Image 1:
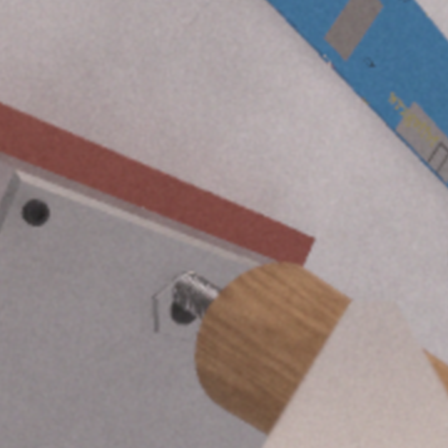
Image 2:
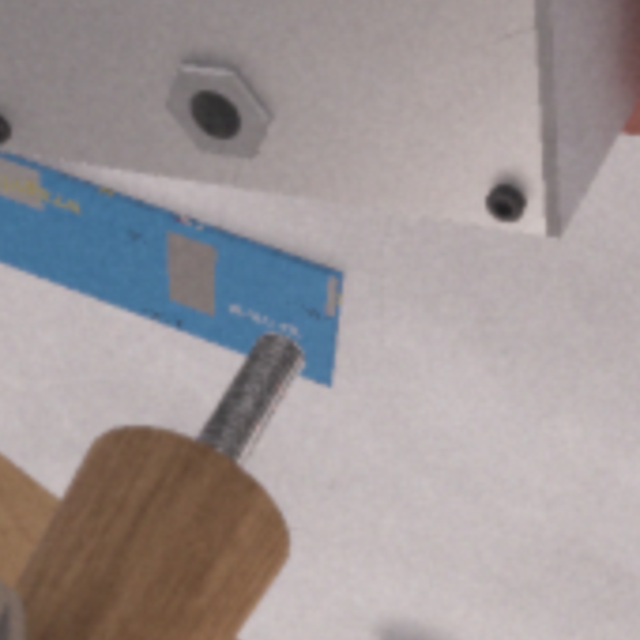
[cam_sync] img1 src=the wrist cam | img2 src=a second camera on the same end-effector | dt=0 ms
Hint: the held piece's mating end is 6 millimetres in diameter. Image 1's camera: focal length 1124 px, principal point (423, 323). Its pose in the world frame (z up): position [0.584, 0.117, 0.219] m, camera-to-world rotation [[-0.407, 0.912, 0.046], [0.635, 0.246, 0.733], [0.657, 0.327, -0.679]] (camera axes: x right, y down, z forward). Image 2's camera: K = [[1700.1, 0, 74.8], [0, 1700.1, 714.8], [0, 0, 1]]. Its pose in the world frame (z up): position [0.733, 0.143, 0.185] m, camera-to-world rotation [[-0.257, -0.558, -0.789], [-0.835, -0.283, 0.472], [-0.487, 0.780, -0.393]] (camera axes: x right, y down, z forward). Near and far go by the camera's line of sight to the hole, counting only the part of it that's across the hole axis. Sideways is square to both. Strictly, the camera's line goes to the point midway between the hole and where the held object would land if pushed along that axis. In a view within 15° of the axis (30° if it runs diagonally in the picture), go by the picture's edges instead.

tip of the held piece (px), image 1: (187, 289)
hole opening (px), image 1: (186, 308)
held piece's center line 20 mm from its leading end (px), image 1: (253, 331)
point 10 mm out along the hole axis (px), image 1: (213, 325)
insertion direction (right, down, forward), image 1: [-0.66, -0.33, 0.68]
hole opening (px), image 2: (215, 115)
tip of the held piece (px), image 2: (281, 351)
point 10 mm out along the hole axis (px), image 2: (176, 170)
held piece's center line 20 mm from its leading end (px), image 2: (201, 483)
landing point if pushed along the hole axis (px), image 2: (384, 186)
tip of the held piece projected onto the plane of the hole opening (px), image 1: (108, 242)
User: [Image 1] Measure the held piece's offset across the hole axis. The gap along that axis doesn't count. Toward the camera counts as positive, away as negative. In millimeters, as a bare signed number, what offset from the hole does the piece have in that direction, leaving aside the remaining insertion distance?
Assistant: 22
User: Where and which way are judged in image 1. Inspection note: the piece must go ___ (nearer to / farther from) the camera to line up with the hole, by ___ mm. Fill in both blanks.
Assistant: Farther from, 22 mm
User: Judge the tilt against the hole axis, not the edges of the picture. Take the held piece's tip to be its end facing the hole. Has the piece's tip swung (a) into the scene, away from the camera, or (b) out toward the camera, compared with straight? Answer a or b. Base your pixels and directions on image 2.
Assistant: a
